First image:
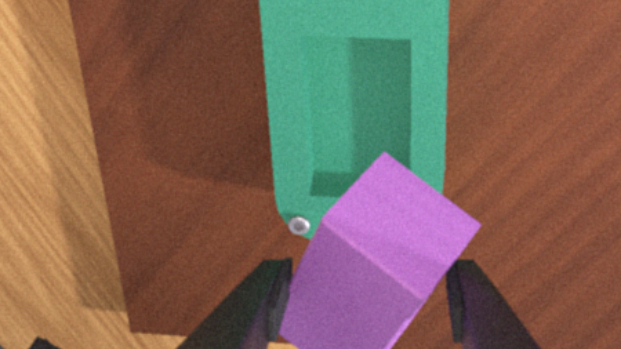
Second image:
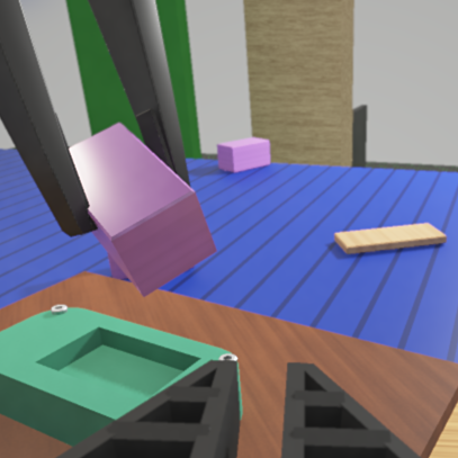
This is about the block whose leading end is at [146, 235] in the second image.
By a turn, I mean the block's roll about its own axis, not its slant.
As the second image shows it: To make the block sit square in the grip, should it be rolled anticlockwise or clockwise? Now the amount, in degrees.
anticlockwise, 22.2°
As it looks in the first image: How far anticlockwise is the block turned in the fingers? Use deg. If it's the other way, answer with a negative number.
-22.2
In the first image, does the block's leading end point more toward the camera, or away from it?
away
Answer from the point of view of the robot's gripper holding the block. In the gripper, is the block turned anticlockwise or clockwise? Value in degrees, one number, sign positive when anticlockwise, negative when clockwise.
-22.2
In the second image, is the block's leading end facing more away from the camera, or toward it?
away
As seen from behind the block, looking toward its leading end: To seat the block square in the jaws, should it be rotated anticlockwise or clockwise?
anticlockwise
